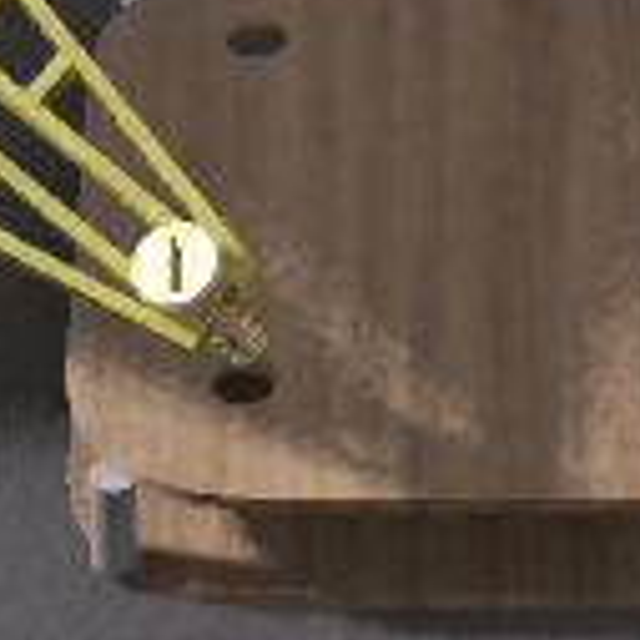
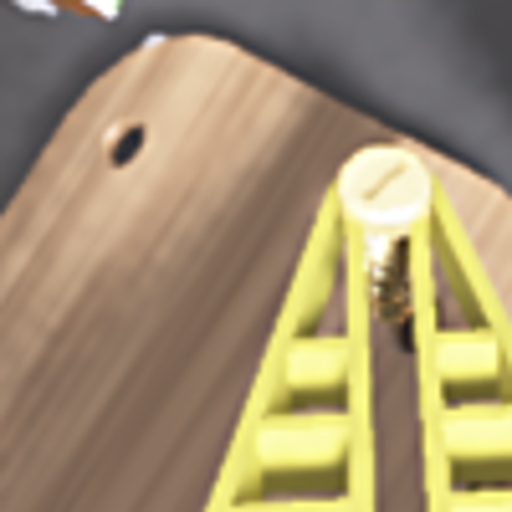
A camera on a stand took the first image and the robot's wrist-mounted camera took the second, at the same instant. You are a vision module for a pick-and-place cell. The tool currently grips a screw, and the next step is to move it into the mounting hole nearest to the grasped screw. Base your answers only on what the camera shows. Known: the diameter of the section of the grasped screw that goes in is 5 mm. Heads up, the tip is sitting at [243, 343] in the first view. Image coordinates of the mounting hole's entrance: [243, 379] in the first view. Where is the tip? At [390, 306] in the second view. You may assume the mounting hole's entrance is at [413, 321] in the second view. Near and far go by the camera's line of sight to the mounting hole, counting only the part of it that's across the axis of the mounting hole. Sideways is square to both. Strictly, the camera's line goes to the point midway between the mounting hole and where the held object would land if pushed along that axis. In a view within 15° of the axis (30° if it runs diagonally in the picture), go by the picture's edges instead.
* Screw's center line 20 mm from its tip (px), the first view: [184, 274]
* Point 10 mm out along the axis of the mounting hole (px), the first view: [243, 307]
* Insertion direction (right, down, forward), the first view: [-0.08, 0.81, 0.58]
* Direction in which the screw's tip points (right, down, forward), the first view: [0.17, 0.44, 0.88]
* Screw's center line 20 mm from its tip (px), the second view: [385, 198]
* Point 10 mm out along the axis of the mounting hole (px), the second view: [366, 290]
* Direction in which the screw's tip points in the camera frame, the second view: [0.00, 0.55, 0.83]
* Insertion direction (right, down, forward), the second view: [0.50, 0.35, 0.79]
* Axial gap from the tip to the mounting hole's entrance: 5 mm
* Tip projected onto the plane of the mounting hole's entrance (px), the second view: [414, 321]
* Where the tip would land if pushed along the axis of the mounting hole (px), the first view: [242, 379]
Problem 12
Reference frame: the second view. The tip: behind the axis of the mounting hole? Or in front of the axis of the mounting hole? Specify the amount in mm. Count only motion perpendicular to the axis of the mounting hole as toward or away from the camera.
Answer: 0 mm
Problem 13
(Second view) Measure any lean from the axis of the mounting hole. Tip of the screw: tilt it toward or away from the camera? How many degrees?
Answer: Toward, 18.0°
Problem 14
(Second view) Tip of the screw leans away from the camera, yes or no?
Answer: Yes
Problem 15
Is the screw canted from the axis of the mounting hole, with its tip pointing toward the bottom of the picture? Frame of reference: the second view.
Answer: Yes
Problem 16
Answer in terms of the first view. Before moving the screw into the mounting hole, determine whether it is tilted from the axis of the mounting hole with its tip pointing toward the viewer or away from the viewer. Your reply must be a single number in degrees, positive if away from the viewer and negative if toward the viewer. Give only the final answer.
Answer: 27.0
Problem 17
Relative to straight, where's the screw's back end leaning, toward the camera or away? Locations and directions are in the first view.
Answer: It's leaning toward the camera.
